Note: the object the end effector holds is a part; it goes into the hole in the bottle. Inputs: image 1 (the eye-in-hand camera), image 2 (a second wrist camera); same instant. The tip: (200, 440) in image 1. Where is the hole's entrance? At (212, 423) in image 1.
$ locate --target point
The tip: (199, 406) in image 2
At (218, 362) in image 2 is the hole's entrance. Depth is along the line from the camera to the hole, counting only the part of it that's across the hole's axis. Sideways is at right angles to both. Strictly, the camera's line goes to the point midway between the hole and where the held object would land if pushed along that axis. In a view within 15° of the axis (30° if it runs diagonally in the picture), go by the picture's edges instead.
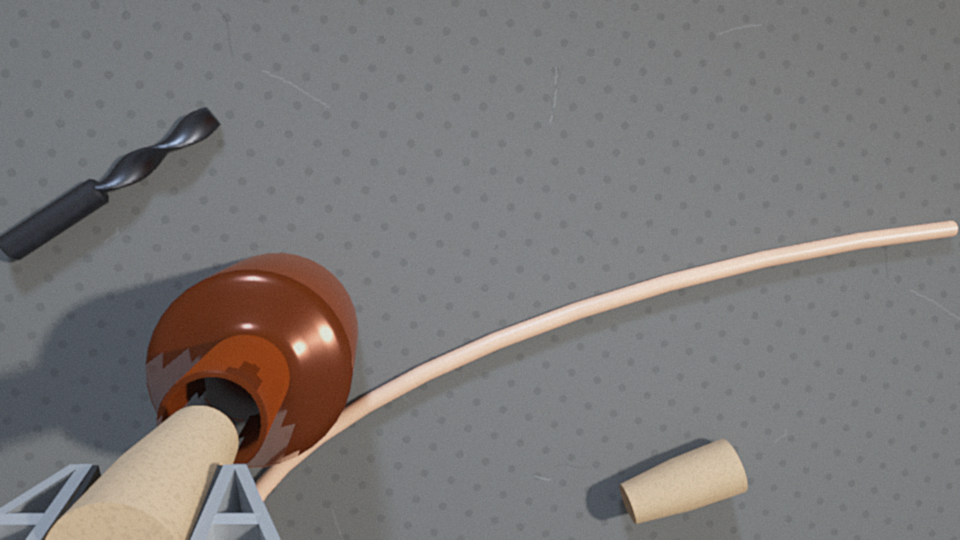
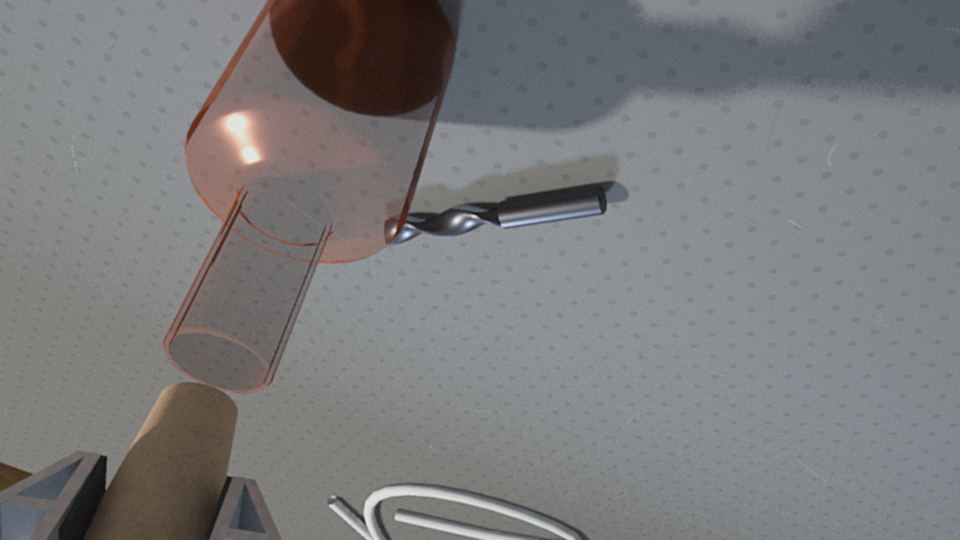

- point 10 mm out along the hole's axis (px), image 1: (201, 438)
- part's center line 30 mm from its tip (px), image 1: (142, 523)
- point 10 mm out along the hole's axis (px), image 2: (198, 406)
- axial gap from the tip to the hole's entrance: 10.2 mm
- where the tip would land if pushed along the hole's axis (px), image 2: (219, 362)
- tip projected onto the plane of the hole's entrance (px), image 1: (211, 425)
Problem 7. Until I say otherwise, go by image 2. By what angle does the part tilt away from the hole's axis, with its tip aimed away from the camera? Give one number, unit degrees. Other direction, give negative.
9
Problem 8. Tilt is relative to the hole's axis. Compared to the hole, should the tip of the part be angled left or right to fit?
Right.
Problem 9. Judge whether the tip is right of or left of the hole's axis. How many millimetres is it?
right, 0.1 mm
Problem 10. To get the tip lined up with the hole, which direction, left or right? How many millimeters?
left, 0.1 mm
